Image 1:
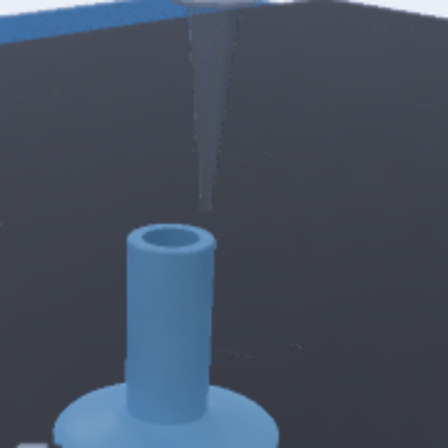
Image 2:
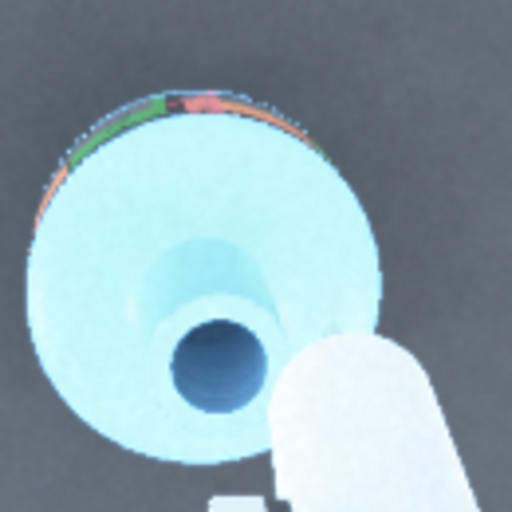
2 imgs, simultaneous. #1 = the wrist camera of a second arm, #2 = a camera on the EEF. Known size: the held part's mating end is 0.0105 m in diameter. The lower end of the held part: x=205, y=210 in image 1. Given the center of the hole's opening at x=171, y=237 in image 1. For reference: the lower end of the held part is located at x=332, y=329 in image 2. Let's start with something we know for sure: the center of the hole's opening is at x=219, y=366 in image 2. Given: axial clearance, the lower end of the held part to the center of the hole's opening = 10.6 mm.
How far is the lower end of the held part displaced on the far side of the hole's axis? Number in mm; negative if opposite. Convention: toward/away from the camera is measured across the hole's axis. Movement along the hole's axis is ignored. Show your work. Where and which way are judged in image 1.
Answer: Image 1: tip at x=205, y=210, hole at x=171, y=237
Image 2: tip at x=332, y=329, hole at x=219, y=366
Let g be the gap along the axis, d the offset away from image 1's camera, and s the offset to the right in image 1
s ≈ 7.1 mm
In image 1 it looks 5.6 mm out along the axis: 0.95 g + 0.33 d = 5.6
In image 2 it looks 14.8 mm across the axis (right is positive): -0.98 d + 0.22 s = 14.8
Solving: g = 10.6 mm, d = -13.5 mm
Answer: -13.5

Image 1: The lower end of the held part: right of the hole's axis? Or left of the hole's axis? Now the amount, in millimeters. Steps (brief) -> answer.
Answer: Tip at x=205, y=210, hole at x=171, y=237
Gap along the axis ≈ 10.6 mm
Pushed straight in, it lands at x=203, y=259
Its miss has a component of 33.1 px right
Scale that way ≈ 4.66 px/mm
Offset = 33.1 / 4.66 = 7.1 mm
Answer: 7.1 mm right

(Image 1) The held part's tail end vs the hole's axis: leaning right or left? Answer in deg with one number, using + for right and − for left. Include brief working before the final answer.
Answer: Tip at x=205, y=210
30 mm back along its center line: x=212, y=59
If it were straight, that would be at x=211, y=61
The difference has a component of 0.8 px right
At about 5.13 px/mm, that's 0.8 / 5.13 = 0.2 mm
Its tail end leans asin(0.2 / 30) = 0° that way
Answer: 0

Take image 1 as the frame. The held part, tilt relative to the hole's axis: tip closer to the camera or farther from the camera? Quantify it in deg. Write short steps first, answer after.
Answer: If it were straight, the held part would be seen about 72° from end-on
It's seen about 75° from end-on
Its tail end leans 75 - 72 = 3° farther from the camera, so its tip points closer to the camera
Answer: 3 degrees closer

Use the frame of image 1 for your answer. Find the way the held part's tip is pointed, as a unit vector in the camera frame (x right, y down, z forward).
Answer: [-0.02, 0.90, 0.43]

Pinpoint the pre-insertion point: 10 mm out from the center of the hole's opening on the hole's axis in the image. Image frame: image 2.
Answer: x=223, y=385

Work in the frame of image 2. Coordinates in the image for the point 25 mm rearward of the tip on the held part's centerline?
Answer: x=343, y=376

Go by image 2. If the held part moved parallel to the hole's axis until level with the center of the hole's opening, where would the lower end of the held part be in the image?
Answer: x=324, y=312

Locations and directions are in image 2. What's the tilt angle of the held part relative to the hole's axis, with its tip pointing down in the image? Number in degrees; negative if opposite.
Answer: 0

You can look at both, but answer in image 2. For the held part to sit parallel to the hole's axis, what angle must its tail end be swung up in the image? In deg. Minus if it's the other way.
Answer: 0

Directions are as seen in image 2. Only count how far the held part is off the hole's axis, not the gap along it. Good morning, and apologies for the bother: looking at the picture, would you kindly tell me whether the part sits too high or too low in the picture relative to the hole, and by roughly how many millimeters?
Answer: Too high, by 7.5 mm

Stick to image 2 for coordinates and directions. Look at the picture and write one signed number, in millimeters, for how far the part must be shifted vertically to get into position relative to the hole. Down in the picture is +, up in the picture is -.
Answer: +7.5 mm
